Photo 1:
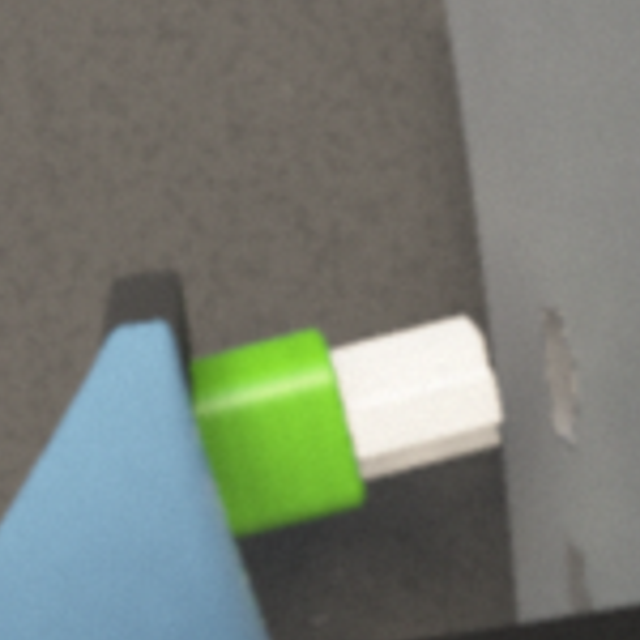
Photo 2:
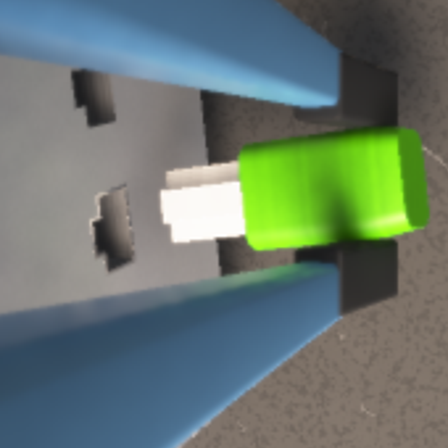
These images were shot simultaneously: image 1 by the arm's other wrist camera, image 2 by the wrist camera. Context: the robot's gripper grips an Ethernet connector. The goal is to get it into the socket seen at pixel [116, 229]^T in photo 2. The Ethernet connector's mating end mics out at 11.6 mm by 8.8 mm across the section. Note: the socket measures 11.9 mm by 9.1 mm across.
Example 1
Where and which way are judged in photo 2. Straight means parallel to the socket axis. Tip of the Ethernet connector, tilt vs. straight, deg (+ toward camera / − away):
-1.7°
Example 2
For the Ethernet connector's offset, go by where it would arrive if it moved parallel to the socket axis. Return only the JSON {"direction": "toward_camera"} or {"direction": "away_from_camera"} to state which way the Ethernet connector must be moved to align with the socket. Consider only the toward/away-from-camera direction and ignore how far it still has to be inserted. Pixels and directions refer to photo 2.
{"direction": "toward_camera"}
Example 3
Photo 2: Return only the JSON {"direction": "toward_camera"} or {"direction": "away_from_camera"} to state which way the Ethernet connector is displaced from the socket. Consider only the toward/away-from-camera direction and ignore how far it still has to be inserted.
{"direction": "away_from_camera"}
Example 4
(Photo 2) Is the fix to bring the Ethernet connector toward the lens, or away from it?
Toward the lens, 10.3 mm.
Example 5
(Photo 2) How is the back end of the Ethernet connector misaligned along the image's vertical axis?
Tilted up
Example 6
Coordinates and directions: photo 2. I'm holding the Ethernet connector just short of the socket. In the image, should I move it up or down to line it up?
down
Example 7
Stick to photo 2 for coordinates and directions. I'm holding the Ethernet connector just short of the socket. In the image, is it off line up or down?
up
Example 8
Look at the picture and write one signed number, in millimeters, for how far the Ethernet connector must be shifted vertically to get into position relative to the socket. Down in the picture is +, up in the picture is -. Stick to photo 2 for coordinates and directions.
+3.8 mm
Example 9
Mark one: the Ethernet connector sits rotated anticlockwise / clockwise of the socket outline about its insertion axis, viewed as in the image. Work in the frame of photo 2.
clockwise
